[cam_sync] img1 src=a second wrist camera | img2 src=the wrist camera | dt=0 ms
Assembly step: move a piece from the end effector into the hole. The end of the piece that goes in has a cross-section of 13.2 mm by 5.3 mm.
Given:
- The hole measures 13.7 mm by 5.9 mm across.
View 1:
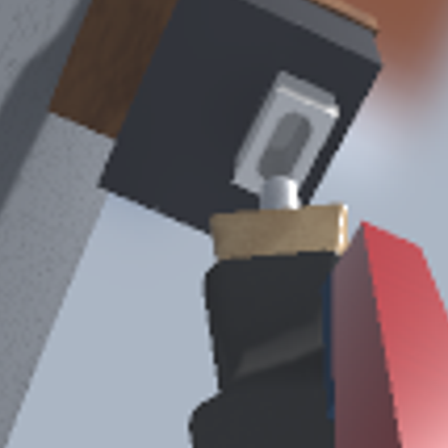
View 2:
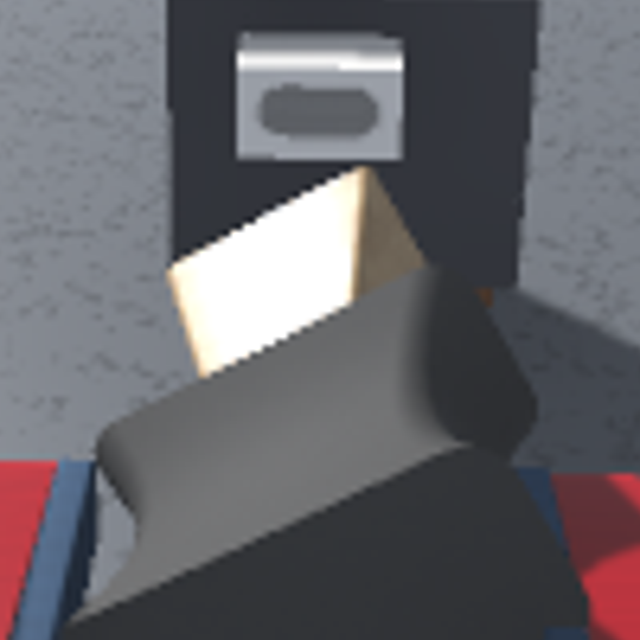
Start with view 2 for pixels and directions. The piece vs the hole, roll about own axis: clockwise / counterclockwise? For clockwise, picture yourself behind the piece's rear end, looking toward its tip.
Counterclockwise

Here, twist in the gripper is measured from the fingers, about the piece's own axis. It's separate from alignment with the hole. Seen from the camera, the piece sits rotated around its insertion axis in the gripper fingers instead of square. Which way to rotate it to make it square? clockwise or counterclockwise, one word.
clockwise

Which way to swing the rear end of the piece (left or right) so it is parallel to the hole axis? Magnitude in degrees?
0°

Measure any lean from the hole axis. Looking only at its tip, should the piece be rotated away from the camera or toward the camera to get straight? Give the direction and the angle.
Toward the camera, 2°

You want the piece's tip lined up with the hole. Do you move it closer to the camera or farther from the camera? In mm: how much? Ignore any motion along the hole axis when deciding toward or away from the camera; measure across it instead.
0 mm
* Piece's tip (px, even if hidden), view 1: (281,216)
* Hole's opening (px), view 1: (284,150)
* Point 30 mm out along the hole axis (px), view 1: (281,221)
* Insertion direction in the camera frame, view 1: [-0.04, -0.43, 0.90]
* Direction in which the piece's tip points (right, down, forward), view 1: [-0.07, -0.45, 0.89]
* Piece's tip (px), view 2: (315,217)
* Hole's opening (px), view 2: (318,114)
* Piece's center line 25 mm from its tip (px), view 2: (315,335)
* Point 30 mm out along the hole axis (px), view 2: (317,224)
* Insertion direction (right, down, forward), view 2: [-0.04, -0.43, 0.90]
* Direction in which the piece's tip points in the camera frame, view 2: [-0.04, -0.40, 0.92]
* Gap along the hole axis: 28 mm
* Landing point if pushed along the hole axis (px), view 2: (317,114)
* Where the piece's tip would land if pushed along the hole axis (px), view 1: (284,149)

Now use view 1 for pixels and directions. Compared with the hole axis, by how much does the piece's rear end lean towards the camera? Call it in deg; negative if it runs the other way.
-1
